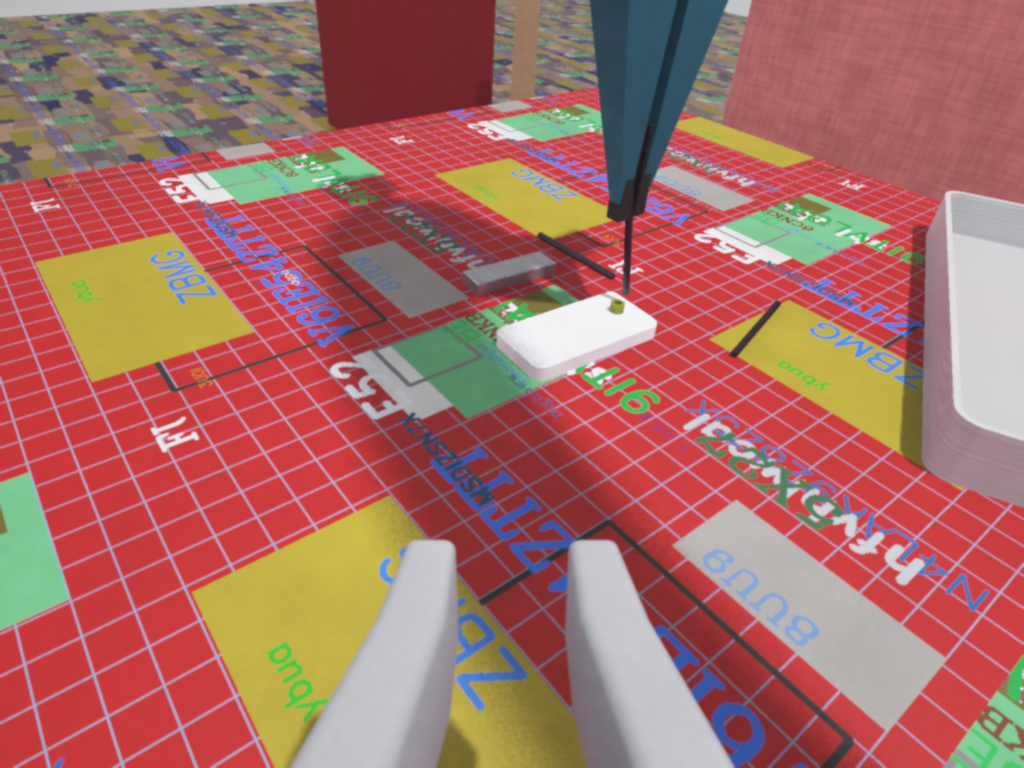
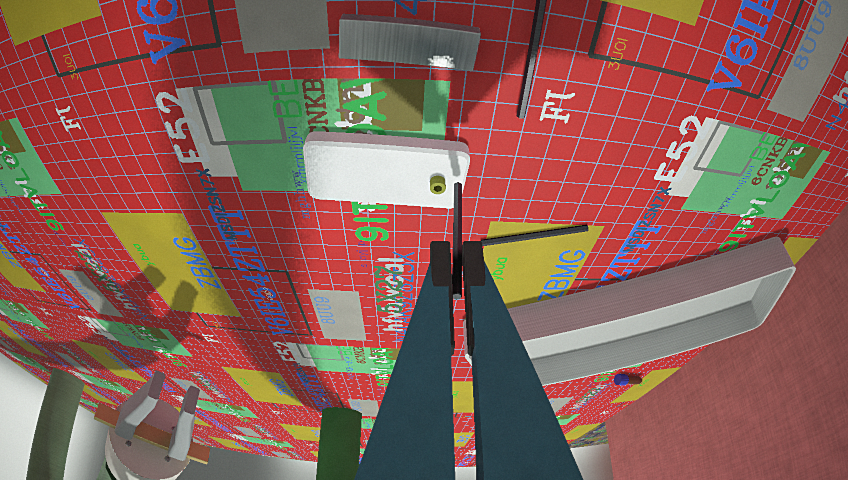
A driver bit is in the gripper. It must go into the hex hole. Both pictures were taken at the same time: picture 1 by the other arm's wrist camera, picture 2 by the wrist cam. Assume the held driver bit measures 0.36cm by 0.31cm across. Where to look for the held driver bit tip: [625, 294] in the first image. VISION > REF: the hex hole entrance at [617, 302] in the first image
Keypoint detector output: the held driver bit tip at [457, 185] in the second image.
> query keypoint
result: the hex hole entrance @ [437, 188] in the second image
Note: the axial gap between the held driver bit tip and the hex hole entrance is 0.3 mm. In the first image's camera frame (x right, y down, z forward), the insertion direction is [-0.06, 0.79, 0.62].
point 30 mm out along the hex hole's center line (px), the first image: [629, 240]
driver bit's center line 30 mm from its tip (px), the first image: [628, 232]
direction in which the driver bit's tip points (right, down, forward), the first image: [0.06, 0.81, 0.59]
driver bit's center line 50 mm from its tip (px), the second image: [456, 279]
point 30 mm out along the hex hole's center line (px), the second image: [439, 245]
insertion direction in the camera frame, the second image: [0.00, -0.77, 0.64]
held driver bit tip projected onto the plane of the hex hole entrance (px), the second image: [457, 184]
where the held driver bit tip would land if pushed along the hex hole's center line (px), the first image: [625, 295]
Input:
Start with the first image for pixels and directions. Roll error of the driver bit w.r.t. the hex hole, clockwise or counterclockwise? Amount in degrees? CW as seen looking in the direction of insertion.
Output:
Can't tell exactly from this view: probably between 14° clockwise and 15° counterclockwise. A closer look or another angle would help.
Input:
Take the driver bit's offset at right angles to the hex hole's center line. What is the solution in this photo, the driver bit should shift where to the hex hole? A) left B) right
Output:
A
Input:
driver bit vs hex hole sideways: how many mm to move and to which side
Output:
2.8 mm, left
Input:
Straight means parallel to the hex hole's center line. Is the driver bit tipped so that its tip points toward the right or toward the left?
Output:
Its tip points toward the right.
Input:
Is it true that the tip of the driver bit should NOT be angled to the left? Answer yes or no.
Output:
no
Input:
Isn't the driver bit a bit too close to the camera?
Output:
No
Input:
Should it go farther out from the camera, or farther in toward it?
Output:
Farther in toward the camera, 7.9 mm.
